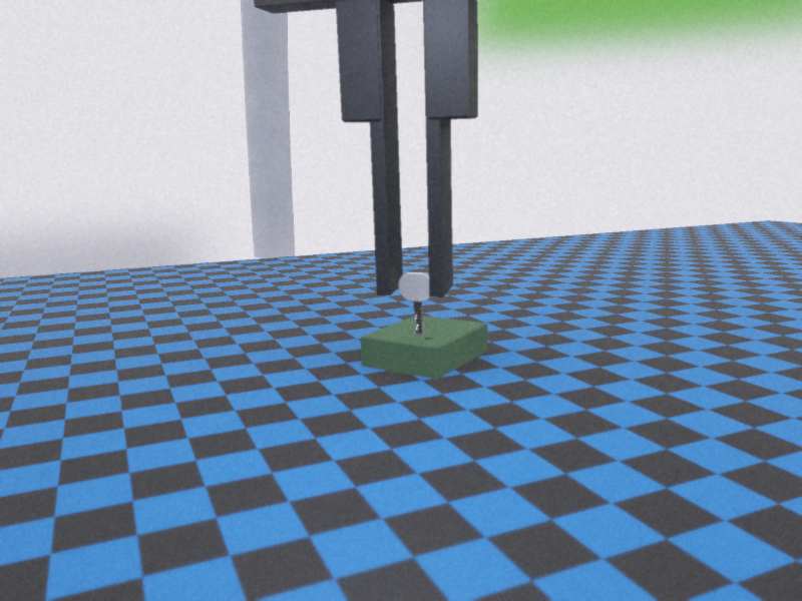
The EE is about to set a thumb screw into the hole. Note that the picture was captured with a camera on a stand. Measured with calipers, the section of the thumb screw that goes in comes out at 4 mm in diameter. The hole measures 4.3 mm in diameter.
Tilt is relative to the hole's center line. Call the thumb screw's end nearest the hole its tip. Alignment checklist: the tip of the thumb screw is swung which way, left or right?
right
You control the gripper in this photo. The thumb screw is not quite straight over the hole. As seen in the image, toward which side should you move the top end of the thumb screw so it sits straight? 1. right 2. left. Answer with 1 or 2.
1
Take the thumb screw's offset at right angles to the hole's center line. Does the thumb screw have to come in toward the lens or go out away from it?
out
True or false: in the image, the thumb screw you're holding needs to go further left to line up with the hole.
False
